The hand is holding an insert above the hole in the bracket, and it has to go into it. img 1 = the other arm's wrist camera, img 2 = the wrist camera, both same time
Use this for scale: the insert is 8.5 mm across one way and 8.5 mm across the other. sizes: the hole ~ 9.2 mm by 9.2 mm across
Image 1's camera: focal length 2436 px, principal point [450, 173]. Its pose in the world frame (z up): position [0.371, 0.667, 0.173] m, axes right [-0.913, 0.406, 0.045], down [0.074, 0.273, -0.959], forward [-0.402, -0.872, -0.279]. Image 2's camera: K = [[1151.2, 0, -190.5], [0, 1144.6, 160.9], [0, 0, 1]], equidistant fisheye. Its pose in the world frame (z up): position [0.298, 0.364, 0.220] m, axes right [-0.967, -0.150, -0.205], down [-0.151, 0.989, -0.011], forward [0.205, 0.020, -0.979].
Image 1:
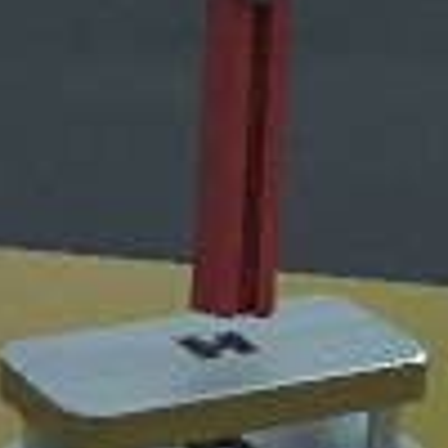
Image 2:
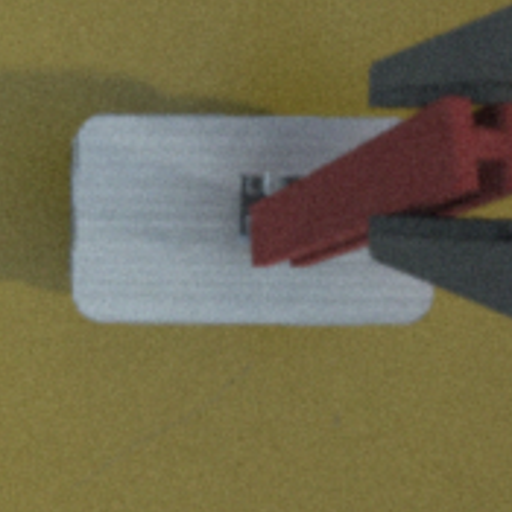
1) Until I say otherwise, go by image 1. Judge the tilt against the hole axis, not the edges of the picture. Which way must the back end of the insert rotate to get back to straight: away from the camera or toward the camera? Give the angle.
Toward the camera, 14°
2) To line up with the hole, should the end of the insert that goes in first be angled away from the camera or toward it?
away
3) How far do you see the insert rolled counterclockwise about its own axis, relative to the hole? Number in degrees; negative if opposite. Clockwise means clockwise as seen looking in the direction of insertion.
+1
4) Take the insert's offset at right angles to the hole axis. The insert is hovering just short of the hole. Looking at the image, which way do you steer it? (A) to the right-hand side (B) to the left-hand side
B
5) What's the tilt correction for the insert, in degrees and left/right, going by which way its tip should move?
2° right
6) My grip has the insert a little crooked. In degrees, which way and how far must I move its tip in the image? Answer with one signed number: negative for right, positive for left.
-2°
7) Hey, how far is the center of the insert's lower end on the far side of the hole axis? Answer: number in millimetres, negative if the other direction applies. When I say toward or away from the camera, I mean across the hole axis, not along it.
-3.6
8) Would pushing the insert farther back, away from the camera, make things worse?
No
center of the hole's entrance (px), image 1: [219, 343]
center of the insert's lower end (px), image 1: [231, 314]
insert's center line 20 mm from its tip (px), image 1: [239, 169]
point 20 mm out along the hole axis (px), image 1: [222, 206]
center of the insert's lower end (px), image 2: [277, 237]
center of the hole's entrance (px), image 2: [272, 207]
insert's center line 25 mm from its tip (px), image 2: [345, 207]
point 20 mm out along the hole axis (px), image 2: [301, 212]
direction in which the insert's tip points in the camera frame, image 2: [0.06, 0.20, 0.98]
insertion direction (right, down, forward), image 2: [0.21, 0.01, 0.98]
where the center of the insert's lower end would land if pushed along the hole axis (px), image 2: [270, 235]
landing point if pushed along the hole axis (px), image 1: [231, 352]
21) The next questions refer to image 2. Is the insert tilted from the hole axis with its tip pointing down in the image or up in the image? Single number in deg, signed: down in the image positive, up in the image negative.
+11
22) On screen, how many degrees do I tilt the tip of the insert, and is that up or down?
11°, up
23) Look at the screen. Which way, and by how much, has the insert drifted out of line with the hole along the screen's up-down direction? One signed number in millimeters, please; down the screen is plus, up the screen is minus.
+4.0 mm
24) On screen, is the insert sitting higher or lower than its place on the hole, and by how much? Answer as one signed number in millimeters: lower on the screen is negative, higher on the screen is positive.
-4.0 mm
